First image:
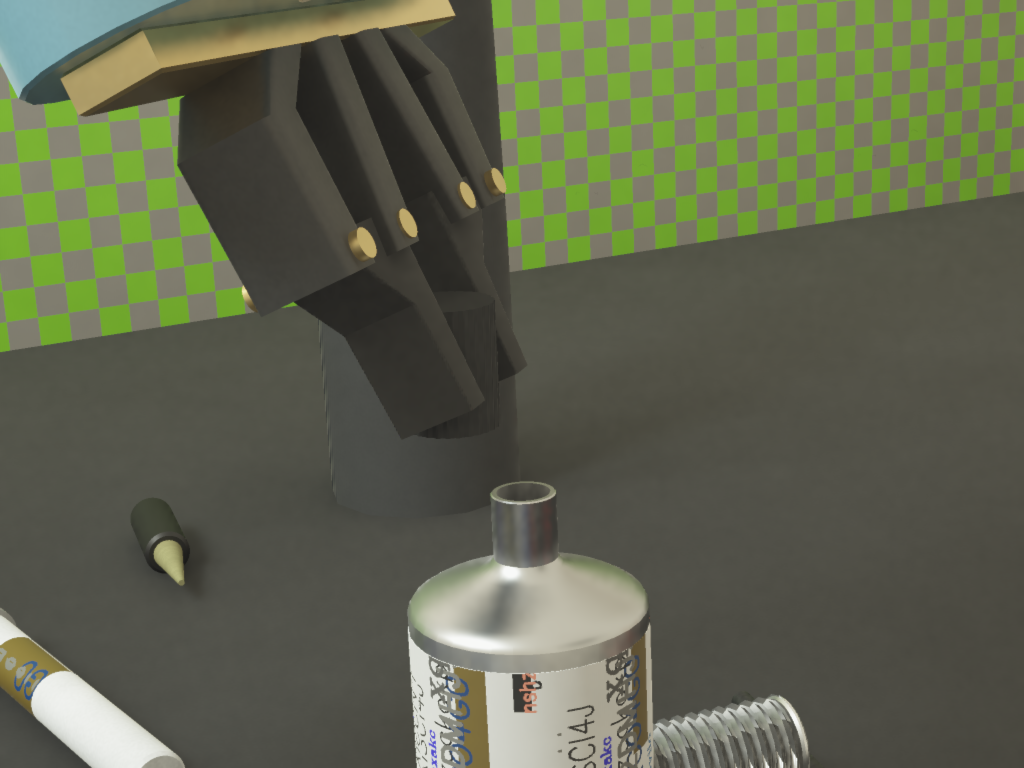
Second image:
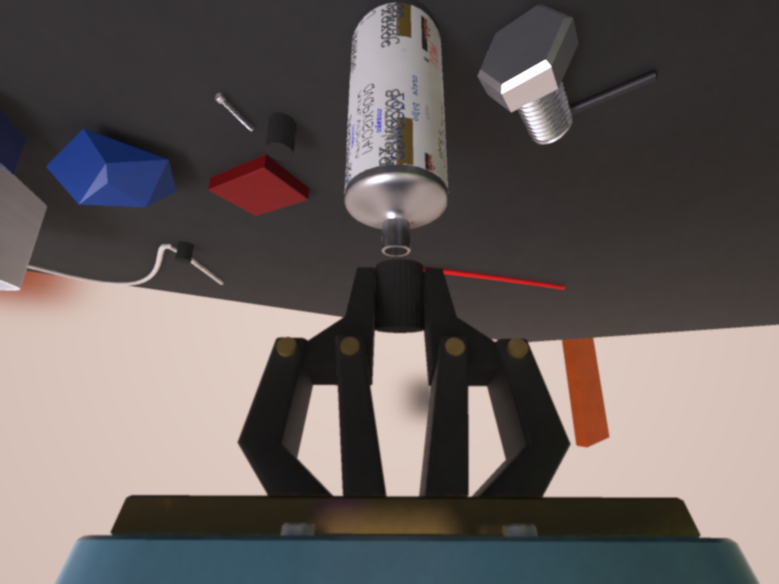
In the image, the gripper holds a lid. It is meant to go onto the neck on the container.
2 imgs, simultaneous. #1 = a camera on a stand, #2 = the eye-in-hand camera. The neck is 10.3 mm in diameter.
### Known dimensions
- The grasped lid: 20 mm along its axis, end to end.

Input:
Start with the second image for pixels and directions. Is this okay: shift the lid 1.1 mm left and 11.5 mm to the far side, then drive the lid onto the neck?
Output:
Yes. It's already straight, so go ahead.
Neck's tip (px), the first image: [523, 491]
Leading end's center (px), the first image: [452, 424]
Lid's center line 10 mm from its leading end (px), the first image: [449, 363]
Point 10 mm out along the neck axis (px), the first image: [520, 430]
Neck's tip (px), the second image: [396, 251]
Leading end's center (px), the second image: [399, 267]
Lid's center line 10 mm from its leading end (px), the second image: [399, 298]
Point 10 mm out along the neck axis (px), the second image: [396, 277]
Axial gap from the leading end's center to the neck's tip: 10.1 mm
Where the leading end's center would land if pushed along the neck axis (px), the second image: [399, 237]
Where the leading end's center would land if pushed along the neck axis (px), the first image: [456, 485]
